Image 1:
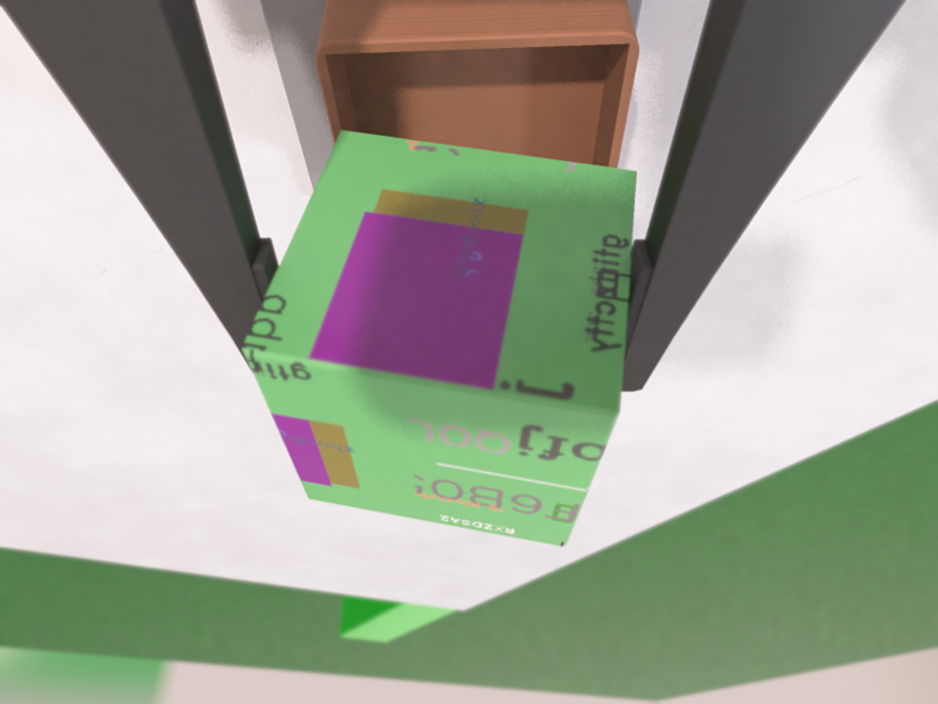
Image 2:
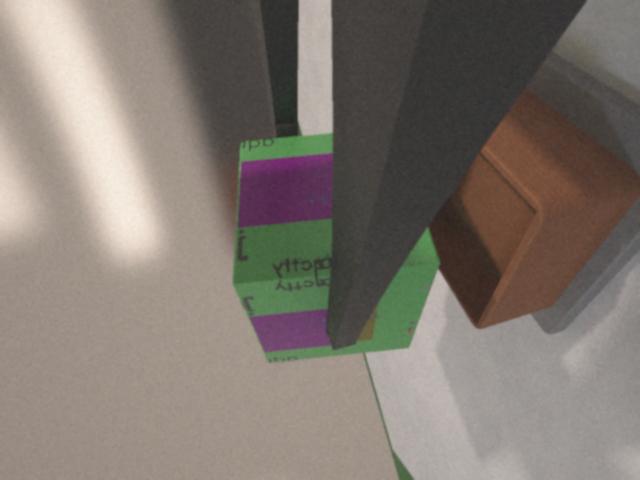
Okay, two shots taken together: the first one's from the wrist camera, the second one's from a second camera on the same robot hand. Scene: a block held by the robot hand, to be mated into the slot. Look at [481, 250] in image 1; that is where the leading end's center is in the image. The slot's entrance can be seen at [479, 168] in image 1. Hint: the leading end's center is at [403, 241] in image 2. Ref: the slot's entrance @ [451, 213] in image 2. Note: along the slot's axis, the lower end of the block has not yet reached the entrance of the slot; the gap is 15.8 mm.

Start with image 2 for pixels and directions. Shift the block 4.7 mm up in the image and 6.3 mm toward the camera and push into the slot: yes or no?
No. Tilt the block's rear end 9.5° down in the image and 6.4° toward the camera, pivoting on its leading end. Turn it 2.7° counterclockwise, as seen from its rear end. Then make that move, and slide it straight in.
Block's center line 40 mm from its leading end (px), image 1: [441, 419]
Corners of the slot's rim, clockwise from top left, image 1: [324, 54], [630, 43], [593, 252], [369, 259]
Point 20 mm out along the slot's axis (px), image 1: [481, 238]
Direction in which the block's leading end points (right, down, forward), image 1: [0.18, -0.81, 0.56]
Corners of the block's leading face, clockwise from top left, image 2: [395, 129], [440, 262], [410, 345], [382, 230]
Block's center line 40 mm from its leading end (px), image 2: [281, 253]
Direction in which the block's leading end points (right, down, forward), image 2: [0.99, -0.10, 0.02]
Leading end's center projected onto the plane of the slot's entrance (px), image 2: [446, 229]
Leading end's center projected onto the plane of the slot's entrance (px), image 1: [479, 196]

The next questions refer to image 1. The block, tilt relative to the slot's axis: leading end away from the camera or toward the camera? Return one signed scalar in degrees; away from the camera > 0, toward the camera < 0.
0.8
